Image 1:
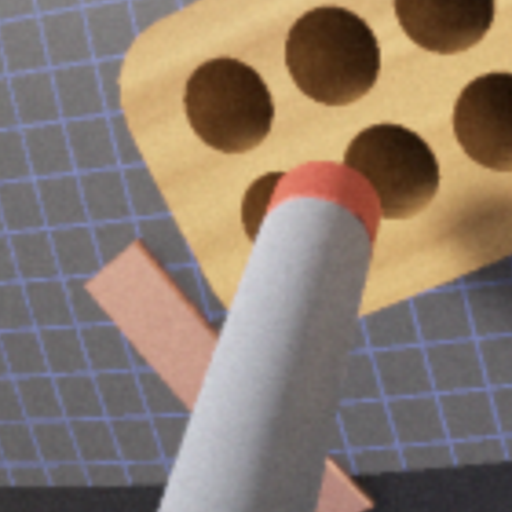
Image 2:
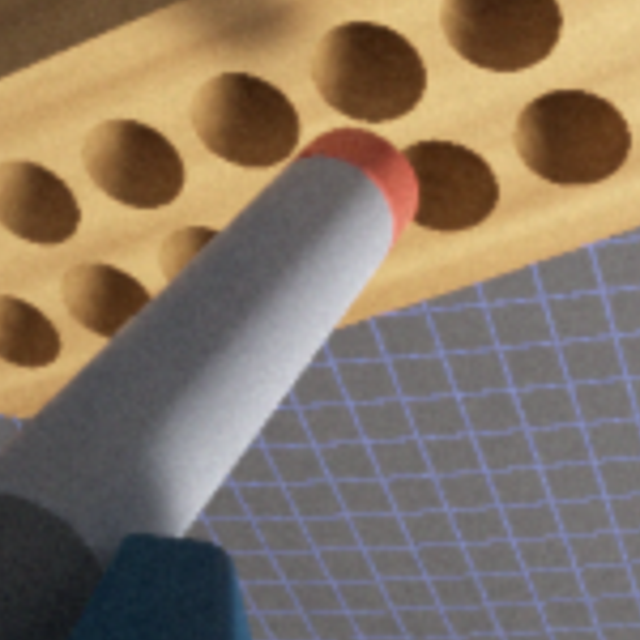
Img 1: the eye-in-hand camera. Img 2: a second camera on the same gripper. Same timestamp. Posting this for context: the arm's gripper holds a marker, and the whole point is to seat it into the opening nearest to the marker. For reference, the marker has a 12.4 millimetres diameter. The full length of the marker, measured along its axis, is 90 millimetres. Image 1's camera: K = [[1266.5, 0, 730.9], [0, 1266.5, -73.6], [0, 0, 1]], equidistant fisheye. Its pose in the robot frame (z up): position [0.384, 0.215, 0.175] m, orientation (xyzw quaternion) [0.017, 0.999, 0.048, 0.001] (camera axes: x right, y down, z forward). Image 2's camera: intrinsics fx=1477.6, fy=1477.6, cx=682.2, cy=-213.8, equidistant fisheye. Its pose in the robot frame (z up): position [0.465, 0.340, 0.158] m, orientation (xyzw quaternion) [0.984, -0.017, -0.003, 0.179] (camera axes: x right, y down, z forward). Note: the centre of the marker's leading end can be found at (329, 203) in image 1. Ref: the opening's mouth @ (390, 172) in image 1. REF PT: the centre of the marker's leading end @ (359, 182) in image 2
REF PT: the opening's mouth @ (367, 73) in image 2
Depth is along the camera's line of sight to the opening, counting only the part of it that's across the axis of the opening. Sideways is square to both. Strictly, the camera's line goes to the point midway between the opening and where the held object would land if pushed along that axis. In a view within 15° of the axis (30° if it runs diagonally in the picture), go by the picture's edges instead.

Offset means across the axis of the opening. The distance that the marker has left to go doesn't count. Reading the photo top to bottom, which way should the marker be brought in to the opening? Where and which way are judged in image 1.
Toward the bottom
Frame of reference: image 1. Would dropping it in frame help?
Yes
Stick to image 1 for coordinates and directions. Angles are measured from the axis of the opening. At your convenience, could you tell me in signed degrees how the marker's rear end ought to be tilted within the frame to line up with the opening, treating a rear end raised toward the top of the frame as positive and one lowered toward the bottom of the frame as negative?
+13.4°
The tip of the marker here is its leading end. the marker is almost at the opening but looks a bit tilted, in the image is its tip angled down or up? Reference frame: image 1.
its tip is angled up.
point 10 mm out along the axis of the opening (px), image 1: (369, 195)
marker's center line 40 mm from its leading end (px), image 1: (259, 438)
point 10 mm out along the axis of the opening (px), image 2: (349, 124)
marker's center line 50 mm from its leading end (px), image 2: (133, 446)
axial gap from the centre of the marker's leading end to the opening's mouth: 18 mm
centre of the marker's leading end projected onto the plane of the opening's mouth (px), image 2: (391, 85)
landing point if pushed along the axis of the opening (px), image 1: (371, 160)
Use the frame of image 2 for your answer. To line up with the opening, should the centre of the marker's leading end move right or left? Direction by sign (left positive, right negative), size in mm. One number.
3
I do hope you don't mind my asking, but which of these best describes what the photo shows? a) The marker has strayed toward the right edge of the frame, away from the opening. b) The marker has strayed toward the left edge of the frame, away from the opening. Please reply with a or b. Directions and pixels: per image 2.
a
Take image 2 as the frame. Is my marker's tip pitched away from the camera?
Yes.
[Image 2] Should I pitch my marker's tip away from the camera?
No.
